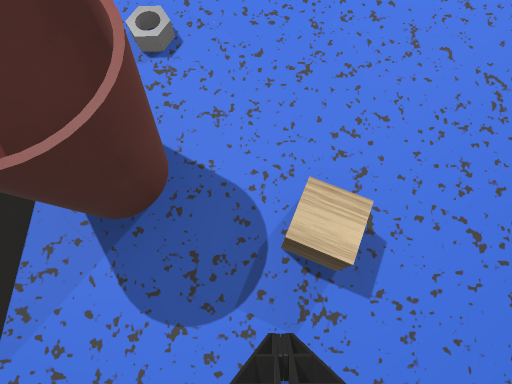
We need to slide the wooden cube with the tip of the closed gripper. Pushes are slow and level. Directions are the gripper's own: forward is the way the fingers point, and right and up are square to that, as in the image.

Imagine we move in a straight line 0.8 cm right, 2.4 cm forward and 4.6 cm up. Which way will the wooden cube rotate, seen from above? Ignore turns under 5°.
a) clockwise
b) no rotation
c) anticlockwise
a

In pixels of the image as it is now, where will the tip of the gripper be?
(293, 233)

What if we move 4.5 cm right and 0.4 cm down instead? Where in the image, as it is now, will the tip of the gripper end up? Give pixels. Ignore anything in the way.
(378, 352)
